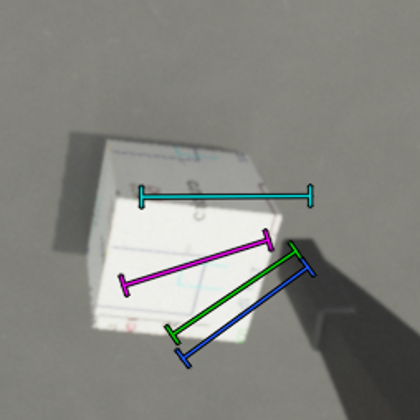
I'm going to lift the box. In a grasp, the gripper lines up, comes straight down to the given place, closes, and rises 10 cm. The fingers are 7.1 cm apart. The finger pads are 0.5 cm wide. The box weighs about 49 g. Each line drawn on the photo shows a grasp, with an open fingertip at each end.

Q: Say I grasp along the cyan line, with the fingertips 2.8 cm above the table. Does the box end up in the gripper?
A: No.
